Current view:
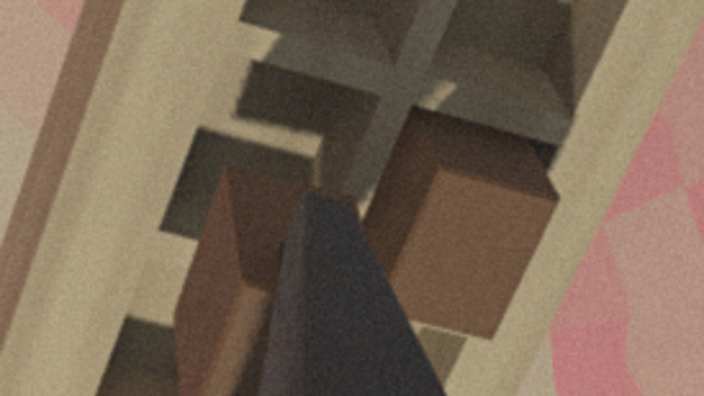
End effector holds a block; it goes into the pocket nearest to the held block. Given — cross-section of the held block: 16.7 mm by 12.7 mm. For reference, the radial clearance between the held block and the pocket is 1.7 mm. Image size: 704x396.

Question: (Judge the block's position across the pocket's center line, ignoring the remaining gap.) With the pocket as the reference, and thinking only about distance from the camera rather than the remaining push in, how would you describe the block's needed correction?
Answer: Closer to the camera

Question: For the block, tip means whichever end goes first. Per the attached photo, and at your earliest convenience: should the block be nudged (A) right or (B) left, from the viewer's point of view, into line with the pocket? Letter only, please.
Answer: A

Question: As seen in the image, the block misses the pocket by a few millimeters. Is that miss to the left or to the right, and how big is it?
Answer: To the left, 3 mm

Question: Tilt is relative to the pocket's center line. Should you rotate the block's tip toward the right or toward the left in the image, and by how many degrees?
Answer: Toward the left, 2.8°

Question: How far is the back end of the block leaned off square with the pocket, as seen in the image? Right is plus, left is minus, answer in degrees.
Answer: -2.8°

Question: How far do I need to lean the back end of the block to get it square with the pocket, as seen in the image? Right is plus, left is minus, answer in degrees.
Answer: 2.8°

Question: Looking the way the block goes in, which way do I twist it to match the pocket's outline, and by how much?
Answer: Clockwise, 2.4°
